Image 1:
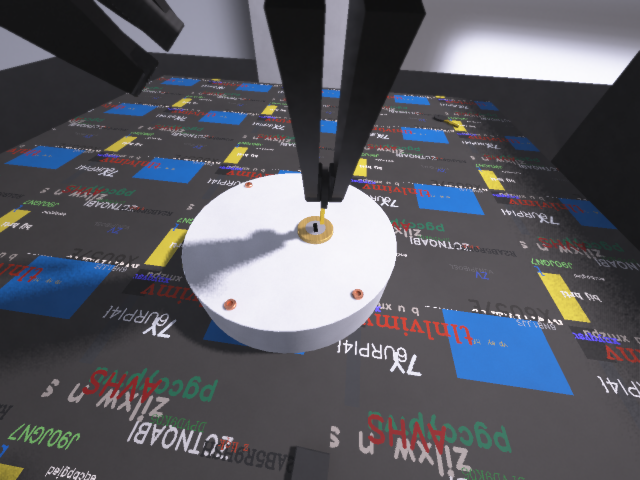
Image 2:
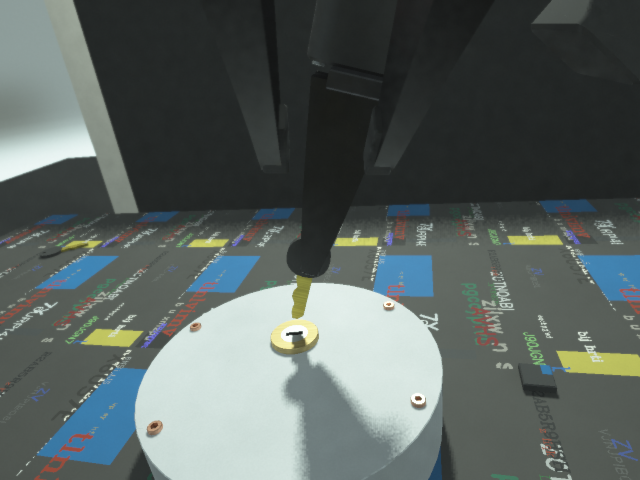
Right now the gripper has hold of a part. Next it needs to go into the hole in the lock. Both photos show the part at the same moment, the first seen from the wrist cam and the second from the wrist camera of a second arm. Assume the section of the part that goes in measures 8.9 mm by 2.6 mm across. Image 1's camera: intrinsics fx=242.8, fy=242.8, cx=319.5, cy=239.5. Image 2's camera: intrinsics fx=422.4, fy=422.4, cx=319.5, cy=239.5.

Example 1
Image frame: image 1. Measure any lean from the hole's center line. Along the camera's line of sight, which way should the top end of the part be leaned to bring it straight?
Away from the camera
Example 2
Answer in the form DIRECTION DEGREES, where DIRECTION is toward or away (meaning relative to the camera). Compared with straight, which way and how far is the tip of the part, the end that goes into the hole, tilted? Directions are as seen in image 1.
away 18.5
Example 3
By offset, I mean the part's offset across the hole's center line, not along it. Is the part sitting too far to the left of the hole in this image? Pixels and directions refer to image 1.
No
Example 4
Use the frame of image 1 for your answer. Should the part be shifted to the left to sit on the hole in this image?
Yes
